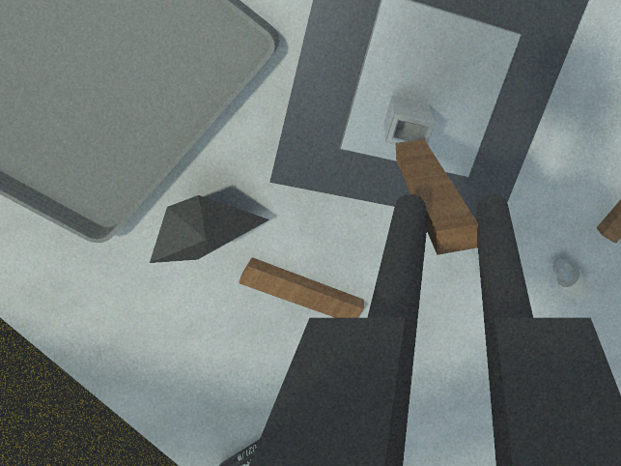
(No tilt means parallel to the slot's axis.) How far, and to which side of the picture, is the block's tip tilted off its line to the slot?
7° to the left

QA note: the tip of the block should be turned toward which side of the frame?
Right

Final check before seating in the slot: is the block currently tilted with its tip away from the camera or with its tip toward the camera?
It is tilted with its tip 2° away from the camera.

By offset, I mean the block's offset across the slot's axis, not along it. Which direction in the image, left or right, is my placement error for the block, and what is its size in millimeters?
Left, 1.5 mm

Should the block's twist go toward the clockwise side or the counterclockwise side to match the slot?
clockwise

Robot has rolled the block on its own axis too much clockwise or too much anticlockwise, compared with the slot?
anticlockwise

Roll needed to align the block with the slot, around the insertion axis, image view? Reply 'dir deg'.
cw 18

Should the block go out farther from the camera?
No
